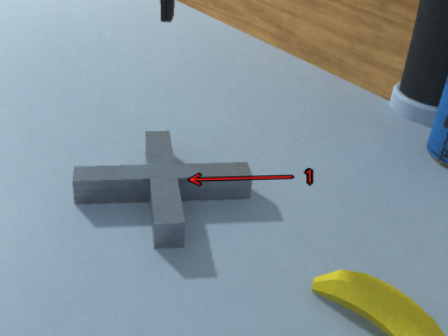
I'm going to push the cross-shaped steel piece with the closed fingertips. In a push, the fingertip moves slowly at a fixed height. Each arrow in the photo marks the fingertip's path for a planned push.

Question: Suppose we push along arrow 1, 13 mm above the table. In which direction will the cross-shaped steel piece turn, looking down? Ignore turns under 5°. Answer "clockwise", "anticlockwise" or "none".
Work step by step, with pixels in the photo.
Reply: The push goes from (292, 176) to (190, 179).
In the photo, it goes mostly left.
The center of mass is at (162, 182).
The push's line passes through the center of mass.
Pushing left, through the center of mass, slides it with almost no turn.
Answer: none
